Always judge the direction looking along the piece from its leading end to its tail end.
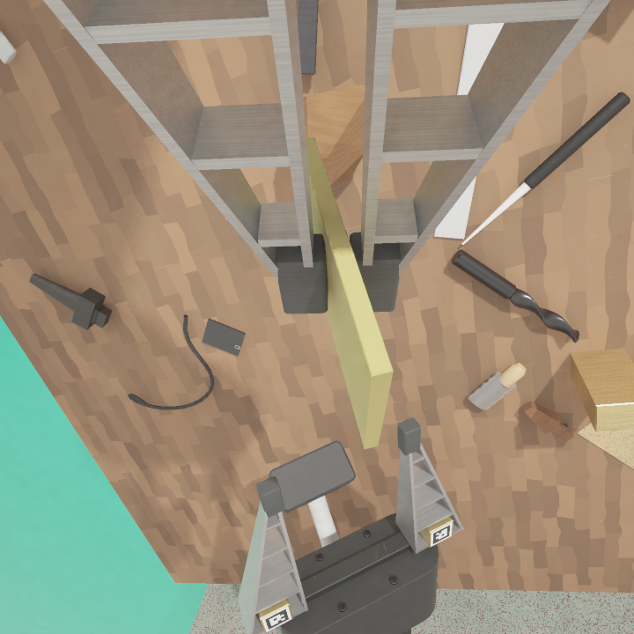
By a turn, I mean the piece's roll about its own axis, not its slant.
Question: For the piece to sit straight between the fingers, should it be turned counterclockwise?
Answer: yes
